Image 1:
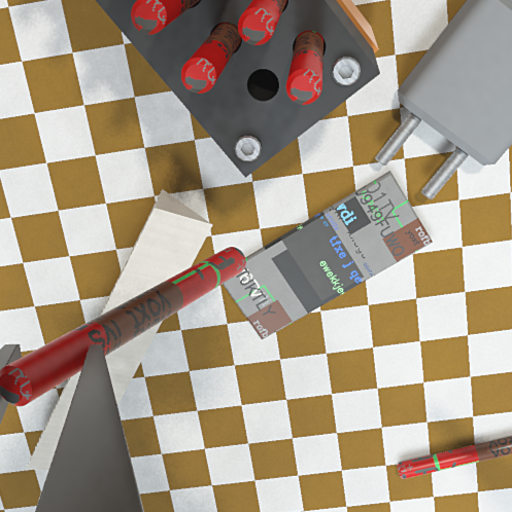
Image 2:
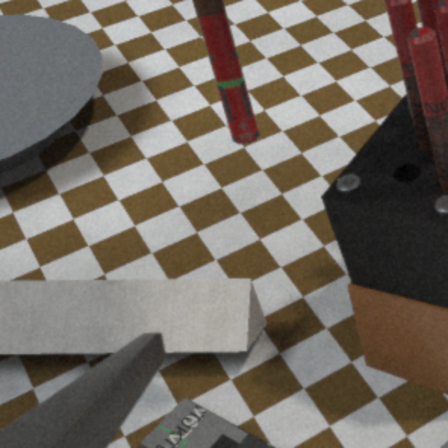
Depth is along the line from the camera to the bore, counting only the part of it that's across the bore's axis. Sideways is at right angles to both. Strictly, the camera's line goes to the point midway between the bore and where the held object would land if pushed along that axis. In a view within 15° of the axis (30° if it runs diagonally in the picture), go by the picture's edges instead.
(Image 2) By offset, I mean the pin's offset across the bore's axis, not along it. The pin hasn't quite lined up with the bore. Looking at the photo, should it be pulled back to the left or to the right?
It should be pulled back to the right.
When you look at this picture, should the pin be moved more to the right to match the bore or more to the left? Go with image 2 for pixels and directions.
right
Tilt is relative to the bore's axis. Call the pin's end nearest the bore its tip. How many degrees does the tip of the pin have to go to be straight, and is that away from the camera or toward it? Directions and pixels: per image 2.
20°, away from the camera
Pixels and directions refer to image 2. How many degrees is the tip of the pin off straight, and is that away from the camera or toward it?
20°, toward the camera
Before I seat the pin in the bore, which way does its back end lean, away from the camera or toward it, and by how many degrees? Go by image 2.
Away from the camera, by 20 degrees.
